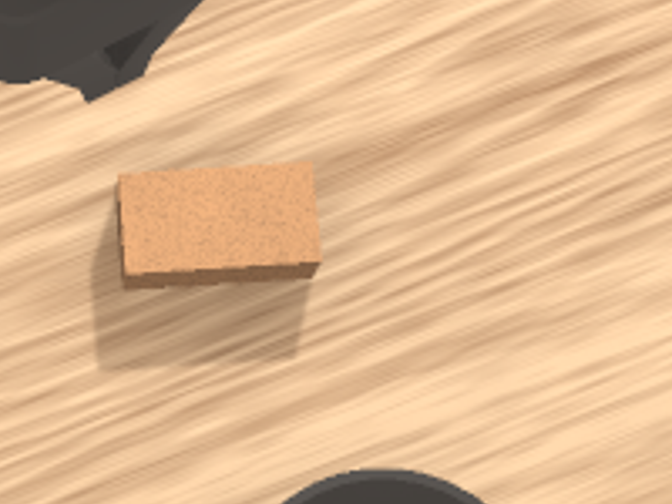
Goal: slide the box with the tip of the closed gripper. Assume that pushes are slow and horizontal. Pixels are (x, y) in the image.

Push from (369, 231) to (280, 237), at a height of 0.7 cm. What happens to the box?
It slides along with almost no turn.
